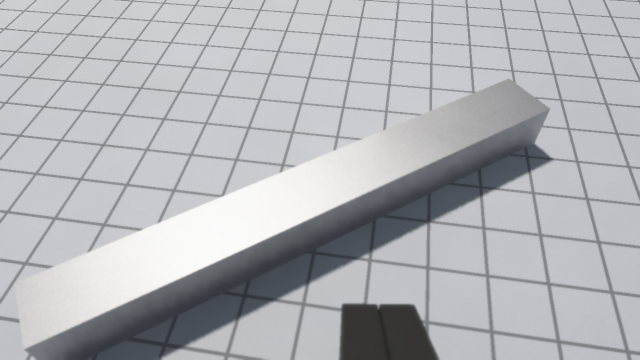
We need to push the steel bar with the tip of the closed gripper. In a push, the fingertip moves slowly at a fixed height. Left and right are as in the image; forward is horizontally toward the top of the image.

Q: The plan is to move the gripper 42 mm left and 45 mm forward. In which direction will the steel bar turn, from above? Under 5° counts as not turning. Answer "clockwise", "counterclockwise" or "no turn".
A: clockwise
